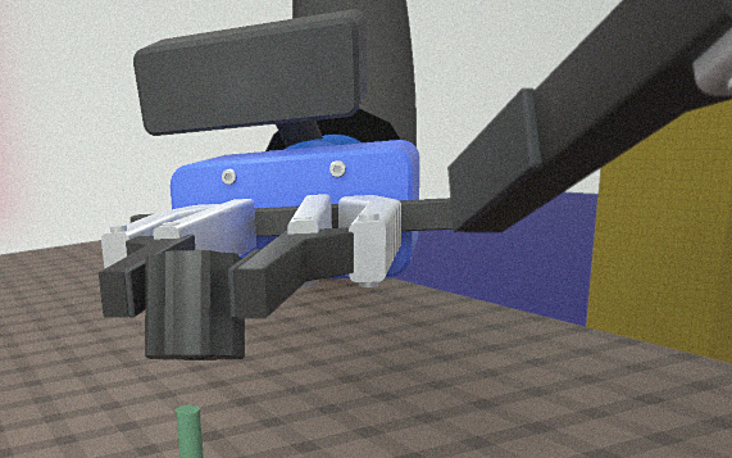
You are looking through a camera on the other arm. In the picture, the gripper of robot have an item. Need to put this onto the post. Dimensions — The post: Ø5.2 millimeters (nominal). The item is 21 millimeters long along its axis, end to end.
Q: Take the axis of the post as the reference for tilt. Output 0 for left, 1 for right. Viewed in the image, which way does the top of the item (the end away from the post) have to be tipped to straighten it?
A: 0
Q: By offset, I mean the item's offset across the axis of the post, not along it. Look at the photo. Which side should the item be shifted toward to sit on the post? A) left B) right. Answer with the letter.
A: A
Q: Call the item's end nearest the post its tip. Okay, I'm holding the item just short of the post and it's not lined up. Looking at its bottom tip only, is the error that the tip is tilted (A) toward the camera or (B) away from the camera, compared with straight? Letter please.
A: A
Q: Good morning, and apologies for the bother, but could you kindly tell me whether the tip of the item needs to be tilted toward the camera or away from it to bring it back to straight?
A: Away
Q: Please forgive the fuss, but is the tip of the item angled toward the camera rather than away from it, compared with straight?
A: Yes
